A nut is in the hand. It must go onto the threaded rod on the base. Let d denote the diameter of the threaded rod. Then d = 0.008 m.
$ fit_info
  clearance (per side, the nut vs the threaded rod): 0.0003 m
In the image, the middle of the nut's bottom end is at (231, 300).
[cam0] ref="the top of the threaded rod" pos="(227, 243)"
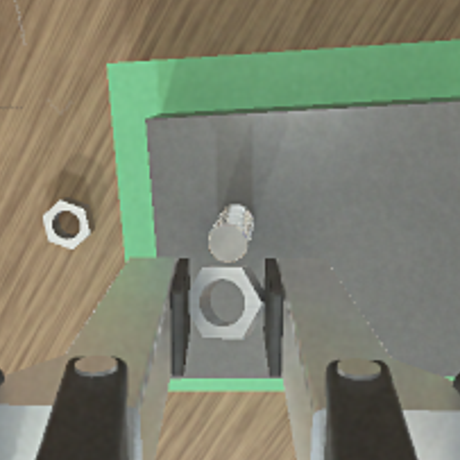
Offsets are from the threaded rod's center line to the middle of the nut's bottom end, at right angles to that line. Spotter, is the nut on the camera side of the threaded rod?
No

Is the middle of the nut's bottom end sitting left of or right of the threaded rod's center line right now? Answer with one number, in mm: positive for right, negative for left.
+4.1

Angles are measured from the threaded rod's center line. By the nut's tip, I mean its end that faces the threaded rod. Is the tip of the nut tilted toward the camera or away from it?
away

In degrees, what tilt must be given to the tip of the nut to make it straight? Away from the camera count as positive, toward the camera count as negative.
-10°

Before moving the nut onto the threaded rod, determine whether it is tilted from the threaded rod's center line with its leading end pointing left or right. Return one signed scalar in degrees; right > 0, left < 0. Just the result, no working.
+14

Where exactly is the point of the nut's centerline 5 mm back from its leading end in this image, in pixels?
(224, 302)

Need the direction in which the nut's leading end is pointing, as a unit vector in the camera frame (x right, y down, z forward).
[0.31, -0.05, 0.95]

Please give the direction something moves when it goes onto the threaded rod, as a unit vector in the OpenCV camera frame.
[0.12, -0.28, 0.95]

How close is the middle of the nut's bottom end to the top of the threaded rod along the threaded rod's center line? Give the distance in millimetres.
Hard to tell from nearly end-on: probably 0 to 12 mm. A look from the side would settle it.

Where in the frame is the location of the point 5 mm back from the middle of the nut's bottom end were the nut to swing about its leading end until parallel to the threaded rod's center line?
(229, 308)
